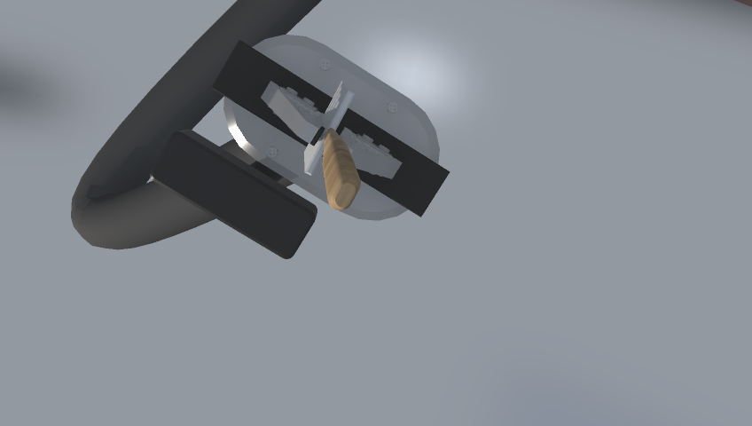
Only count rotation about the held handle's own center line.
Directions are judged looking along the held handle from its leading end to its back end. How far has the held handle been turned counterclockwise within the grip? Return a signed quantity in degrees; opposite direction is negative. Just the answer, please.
3
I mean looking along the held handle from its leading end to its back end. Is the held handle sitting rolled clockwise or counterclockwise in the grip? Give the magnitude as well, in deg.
3 deg counterclockwise
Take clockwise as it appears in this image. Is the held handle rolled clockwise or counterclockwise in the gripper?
counterclockwise
